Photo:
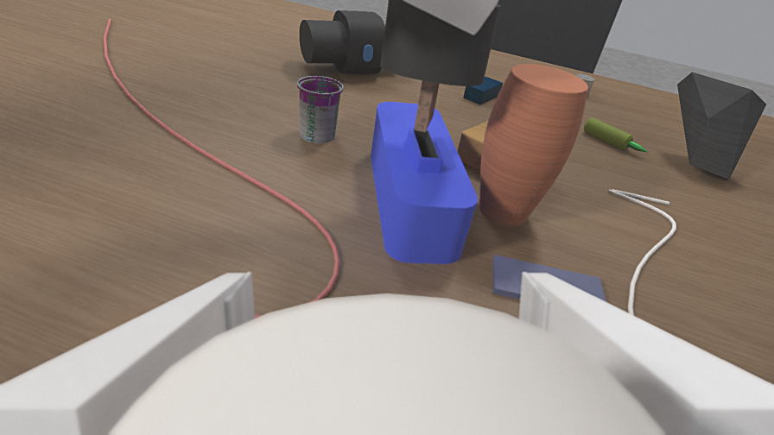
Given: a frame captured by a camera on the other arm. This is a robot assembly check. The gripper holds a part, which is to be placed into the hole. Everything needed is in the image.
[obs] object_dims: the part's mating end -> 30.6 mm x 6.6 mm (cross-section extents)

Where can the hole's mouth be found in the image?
x=425, y=143

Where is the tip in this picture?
x=423, y=123

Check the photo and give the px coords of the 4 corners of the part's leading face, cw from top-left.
x=422, y=116, x=432, y=118, x=425, y=132, x=414, y=130

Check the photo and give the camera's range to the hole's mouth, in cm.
27.8 cm

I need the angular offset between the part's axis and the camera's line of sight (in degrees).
74 deg

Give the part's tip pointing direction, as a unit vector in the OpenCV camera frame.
[-0.13, 0.87, 0.47]

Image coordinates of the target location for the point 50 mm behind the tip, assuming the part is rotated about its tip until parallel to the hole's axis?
x=442, y=32

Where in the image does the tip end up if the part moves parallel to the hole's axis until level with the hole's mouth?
x=420, y=141

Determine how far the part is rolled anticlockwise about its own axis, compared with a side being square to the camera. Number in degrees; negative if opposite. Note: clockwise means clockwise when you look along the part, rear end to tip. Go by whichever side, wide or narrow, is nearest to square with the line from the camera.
-5

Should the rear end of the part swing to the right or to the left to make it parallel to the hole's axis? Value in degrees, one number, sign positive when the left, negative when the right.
-1

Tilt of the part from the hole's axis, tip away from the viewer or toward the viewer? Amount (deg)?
Toward, 8 deg

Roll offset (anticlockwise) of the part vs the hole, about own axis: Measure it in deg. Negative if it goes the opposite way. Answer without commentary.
-19
